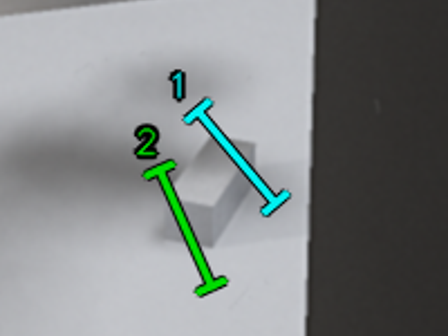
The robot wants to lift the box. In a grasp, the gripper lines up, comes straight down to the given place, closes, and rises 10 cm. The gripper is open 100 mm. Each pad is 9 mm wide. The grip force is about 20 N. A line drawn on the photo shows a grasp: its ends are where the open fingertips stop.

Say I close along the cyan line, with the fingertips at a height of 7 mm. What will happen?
A finger catches its edge, and pushes it aside.
